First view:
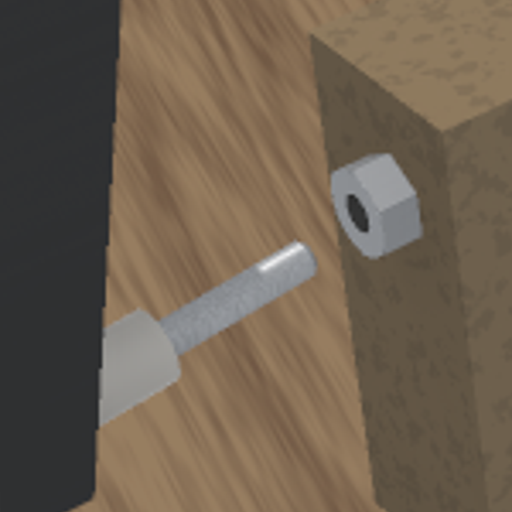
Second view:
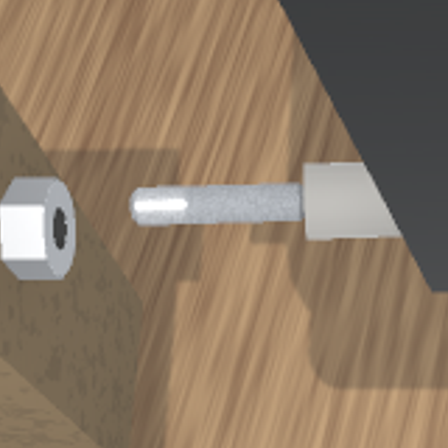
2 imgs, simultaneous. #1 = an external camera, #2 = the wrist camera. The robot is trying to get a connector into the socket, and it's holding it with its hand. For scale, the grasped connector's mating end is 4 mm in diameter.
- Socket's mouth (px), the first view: (357, 213)
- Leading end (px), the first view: (308, 255)
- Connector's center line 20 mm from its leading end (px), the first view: (139, 355)
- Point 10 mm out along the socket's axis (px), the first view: (273, 254)
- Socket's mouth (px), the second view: (59, 228)
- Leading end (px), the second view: (133, 206)
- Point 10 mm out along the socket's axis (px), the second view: (155, 227)
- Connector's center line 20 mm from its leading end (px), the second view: (324, 201)
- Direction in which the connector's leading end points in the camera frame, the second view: [-1.00, 0.03, -0.06]
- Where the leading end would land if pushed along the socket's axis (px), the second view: (63, 207)
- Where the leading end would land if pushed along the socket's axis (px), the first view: (371, 225)

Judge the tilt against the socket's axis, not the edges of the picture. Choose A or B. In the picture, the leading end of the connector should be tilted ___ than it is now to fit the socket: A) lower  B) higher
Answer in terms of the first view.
A

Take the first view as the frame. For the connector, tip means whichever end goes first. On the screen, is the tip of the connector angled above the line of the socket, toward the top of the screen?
Yes

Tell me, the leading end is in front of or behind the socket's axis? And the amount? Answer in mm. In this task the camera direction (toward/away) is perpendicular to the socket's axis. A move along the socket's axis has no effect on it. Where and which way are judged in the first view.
In front, 2 mm

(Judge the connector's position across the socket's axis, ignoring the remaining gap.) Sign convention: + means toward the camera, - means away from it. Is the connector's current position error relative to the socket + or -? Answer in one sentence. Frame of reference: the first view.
The error is +.

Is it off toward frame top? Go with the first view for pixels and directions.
No
